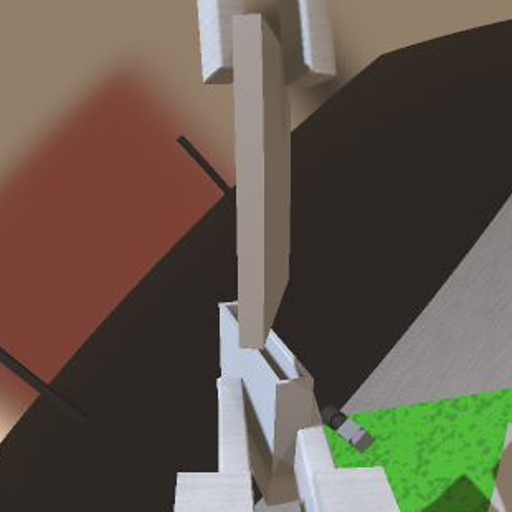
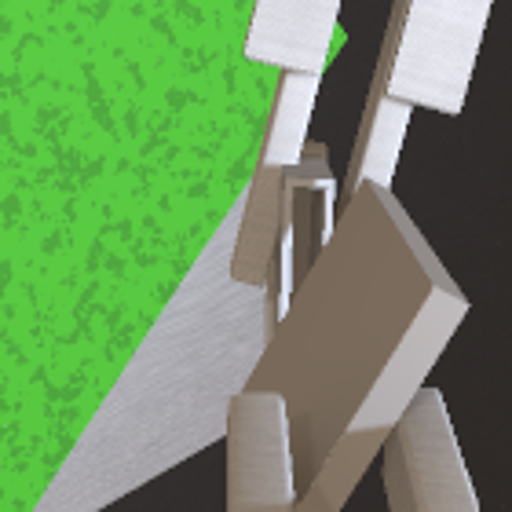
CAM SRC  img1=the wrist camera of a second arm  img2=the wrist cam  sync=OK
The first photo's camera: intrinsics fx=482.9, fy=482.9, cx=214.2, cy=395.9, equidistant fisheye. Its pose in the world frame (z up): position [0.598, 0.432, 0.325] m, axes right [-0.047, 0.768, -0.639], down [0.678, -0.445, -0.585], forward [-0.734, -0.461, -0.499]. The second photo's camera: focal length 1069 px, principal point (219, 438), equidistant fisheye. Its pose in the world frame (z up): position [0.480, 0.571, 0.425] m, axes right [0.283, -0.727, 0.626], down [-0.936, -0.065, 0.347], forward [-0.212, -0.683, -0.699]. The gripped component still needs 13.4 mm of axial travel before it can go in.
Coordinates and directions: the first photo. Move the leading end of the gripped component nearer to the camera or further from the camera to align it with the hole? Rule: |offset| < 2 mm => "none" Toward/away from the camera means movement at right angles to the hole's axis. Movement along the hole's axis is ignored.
further
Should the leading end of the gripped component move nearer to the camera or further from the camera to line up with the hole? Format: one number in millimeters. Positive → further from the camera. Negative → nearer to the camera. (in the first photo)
8
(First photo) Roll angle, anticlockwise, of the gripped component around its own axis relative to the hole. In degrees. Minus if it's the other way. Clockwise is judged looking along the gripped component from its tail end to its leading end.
-27
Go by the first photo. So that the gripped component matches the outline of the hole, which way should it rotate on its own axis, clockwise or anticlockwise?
anticlockwise
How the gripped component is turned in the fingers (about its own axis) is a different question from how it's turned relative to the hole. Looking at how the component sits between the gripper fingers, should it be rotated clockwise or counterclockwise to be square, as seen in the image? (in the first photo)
Counterclockwise
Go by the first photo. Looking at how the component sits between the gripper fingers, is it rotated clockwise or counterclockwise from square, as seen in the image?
Clockwise
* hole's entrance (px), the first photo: (258, 334)
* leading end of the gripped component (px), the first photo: (268, 306)
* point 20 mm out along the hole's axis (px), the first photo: (258, 280)
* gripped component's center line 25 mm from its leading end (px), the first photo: (269, 233)
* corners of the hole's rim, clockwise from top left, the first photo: (225, 304), (242, 302), (303, 376), (280, 379)
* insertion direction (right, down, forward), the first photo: [0.03, 0.86, 0.51]
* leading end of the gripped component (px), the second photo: (306, 305)
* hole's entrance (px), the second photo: (303, 320)
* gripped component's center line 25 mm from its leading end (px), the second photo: (314, 341)
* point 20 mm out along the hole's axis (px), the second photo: (309, 348)
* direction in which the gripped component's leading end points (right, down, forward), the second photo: [0.01, -0.43, 0.90]
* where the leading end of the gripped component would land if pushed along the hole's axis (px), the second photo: (302, 288)
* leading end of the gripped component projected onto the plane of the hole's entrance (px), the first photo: (267, 343)
